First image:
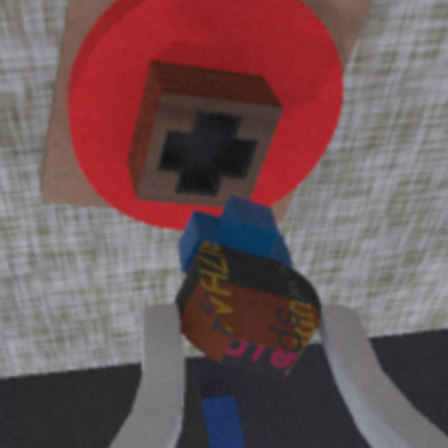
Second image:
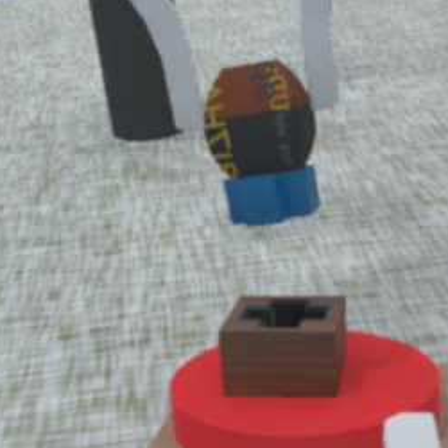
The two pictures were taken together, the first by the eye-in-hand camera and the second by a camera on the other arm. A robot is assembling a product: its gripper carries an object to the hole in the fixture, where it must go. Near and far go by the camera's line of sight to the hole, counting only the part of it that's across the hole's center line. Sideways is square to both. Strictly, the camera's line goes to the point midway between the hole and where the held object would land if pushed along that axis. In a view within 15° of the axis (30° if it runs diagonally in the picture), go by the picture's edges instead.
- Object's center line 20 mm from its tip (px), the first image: [243, 293]

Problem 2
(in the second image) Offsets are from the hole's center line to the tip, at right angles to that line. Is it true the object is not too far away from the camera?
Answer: Yes

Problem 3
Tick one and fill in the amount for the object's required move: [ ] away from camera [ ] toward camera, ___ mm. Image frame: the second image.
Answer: Away from camera, 4.8 mm
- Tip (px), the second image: [276, 216]
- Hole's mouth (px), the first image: [207, 155]
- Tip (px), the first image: [229, 237]
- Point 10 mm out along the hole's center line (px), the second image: [283, 277]
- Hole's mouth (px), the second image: [284, 312]
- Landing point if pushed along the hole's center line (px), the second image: [282, 318]

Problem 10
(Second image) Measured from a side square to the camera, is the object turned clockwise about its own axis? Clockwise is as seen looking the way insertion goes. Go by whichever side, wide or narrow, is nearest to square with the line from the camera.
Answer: Yes
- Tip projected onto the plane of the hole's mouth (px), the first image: [202, 171]

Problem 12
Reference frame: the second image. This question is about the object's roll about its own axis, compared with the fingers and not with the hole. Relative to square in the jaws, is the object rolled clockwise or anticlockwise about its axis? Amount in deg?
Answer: Clockwise, 18 degrees

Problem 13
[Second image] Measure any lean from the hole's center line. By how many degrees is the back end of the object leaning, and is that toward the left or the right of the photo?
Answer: 7°, toward the left.
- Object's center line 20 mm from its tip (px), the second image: [262, 138]

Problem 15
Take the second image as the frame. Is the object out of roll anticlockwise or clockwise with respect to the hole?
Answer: Clockwise

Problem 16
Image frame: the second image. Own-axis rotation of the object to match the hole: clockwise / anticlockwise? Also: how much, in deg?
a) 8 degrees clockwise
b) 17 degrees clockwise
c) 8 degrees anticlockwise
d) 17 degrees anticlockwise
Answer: c

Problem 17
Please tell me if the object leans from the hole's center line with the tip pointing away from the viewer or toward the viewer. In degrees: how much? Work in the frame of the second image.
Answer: Toward, 3 degrees

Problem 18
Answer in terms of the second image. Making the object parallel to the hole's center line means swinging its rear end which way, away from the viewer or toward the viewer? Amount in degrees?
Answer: Toward, 3 degrees
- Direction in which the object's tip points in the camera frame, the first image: [-0.02, -0.58, 0.81]

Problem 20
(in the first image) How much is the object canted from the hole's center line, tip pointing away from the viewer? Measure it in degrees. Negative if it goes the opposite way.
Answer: +6
